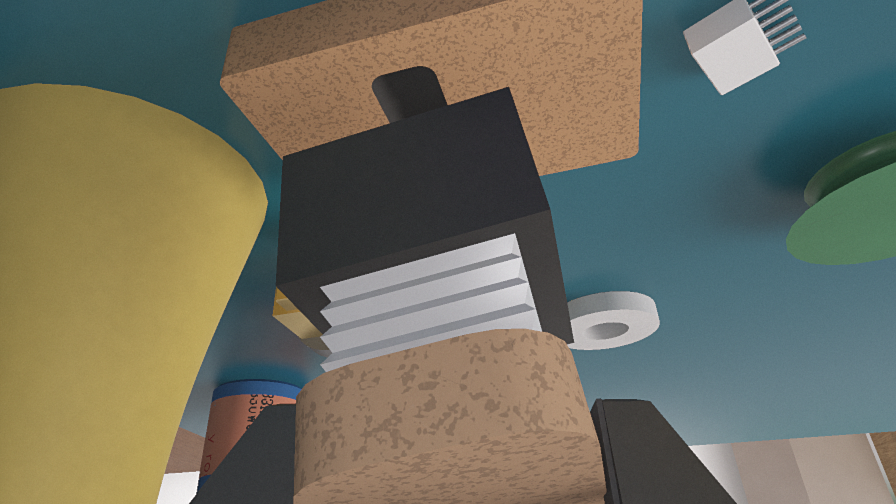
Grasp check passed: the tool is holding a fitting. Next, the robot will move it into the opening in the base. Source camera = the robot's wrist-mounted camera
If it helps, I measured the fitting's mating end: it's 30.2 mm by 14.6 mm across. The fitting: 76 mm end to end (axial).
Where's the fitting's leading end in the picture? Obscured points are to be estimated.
(420, 153)
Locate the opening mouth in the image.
(420, 118)
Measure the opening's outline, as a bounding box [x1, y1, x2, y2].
[366, 62, 465, 163]
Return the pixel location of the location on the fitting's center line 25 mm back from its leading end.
(434, 239)
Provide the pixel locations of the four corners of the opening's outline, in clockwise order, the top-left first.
(366, 78), (431, 62), (465, 151), (411, 163)
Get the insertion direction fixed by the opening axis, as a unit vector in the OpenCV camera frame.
[-0.05, -0.86, 0.50]
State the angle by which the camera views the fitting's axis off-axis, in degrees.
43
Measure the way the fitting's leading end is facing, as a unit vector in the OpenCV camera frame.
[-0.14, -0.79, 0.60]
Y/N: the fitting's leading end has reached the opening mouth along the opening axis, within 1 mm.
No
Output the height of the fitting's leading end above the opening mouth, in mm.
11.7
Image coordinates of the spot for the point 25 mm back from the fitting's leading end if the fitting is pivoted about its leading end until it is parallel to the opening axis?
(422, 248)
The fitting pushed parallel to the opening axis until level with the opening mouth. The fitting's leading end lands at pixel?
(419, 115)
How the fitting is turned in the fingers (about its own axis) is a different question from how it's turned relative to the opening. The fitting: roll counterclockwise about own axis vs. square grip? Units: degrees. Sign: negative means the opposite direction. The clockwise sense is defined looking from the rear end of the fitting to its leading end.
14
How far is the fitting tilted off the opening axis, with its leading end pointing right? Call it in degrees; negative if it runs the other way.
-5
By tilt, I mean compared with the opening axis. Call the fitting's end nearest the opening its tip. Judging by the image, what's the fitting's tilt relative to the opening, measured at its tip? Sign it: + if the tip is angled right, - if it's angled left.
-5°
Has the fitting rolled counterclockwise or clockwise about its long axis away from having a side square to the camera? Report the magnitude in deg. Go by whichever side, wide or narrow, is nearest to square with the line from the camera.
10° counterclockwise
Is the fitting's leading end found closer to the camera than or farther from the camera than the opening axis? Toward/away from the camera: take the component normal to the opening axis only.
Closer
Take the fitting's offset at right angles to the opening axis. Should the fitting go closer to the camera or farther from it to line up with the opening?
Farther
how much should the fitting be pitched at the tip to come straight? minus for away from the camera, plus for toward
+7°
